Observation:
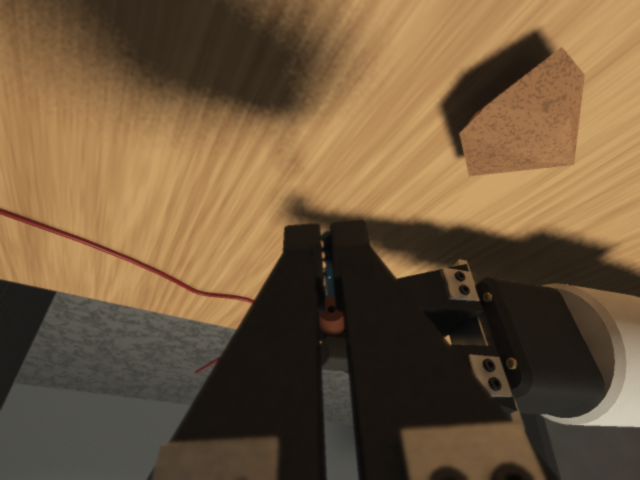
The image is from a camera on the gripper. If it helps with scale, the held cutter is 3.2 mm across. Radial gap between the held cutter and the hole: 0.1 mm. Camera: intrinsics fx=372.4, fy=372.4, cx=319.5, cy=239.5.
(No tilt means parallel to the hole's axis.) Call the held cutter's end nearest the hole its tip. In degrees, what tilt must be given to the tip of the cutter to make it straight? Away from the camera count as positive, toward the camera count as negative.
-13°

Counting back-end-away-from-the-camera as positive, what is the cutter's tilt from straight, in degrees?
-13 degrees
